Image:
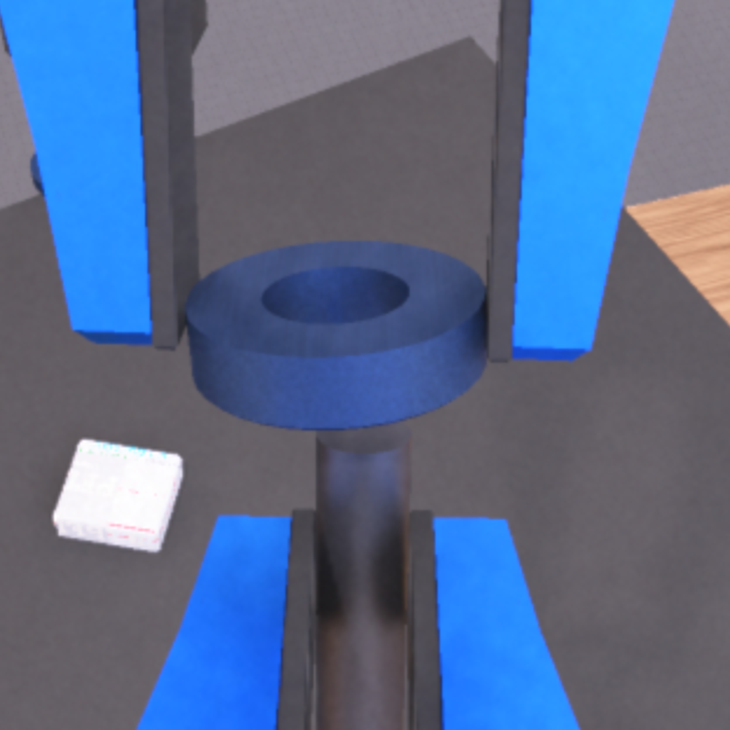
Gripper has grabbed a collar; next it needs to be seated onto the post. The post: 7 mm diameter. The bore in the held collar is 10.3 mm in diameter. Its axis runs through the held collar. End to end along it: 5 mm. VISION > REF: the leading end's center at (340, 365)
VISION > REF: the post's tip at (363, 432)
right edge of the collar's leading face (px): (486, 358)
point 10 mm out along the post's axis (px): (365, 304)

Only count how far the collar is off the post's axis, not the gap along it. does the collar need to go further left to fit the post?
no

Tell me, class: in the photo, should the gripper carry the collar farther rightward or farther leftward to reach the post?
It should carry it farther rightward.
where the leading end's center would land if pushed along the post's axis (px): (340, 439)
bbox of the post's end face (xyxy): [316, 412, 411, 453]

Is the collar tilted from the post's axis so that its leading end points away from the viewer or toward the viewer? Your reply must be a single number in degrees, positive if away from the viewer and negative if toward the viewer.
2

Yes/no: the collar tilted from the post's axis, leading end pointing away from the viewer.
yes
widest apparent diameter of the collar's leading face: 293 px
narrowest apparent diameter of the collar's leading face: 124 px
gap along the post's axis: 0.006 m

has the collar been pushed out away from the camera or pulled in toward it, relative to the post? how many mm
pulled in toward the camera, 1 mm

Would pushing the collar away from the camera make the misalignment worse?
No
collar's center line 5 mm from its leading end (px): (336, 299)
